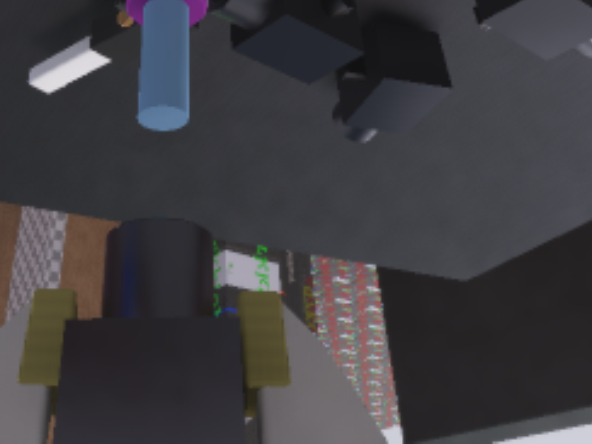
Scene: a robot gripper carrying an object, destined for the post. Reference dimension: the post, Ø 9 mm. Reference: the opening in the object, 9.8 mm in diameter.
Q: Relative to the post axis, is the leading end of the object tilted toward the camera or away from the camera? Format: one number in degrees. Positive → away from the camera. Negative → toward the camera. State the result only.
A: 0
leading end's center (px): [159, 237]
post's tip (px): [163, 118]
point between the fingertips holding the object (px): [157, 304]
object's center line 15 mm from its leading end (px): [156, 346]

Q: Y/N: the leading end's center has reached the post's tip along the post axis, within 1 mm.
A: no
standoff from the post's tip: 20.1 mm
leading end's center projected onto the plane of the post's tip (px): [163, 118]
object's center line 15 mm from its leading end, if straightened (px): [156, 346]
